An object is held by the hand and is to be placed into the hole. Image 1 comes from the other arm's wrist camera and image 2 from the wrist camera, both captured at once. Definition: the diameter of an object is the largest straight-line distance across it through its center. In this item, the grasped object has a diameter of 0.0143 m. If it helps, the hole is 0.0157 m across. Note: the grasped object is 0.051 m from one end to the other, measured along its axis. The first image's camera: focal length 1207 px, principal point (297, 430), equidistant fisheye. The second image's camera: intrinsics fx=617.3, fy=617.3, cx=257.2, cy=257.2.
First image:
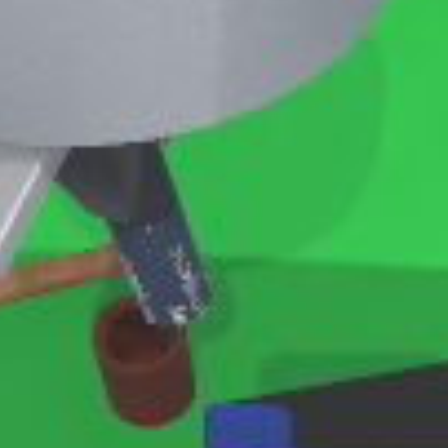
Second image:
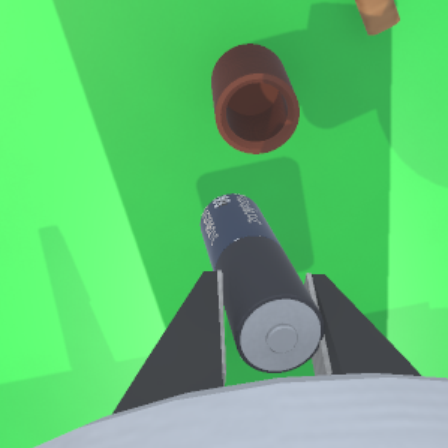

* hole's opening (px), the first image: (137, 331)
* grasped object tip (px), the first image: (177, 300)
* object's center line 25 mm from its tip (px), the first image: (141, 208)
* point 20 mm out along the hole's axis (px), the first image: (124, 276)
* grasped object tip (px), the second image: (231, 222)
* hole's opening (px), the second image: (257, 115)
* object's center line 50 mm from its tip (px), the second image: (281, 336)
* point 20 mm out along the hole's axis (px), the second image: (266, 150)
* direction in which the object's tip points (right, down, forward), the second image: [-0.19, -0.40, 0.89]
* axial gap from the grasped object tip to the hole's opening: 26.8 mm
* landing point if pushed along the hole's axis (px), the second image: (224, 168)
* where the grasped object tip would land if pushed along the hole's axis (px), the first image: (191, 374)
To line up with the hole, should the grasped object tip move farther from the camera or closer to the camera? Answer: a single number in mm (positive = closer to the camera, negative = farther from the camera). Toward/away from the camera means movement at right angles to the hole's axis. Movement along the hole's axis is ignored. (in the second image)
+12.9
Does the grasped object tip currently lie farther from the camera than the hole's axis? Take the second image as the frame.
yes
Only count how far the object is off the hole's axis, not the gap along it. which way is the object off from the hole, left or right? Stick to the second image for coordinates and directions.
left
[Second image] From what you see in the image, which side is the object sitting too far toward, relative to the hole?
The left
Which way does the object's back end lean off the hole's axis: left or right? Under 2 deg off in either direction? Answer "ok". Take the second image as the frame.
right
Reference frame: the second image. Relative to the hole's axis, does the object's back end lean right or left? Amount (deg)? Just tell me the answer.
right, 7 deg
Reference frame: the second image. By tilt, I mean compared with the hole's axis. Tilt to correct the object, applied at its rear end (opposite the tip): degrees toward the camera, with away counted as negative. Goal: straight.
-10°
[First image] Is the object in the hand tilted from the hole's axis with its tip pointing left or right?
right
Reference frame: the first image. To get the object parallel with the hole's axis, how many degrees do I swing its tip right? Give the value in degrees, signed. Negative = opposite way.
-8
